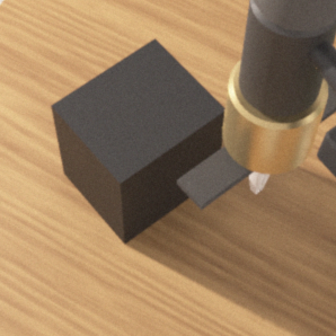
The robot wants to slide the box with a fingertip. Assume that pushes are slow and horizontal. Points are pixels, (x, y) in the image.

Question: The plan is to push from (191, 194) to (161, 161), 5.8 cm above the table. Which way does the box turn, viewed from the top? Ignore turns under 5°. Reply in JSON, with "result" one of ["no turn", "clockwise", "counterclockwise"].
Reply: {"result": "no turn"}
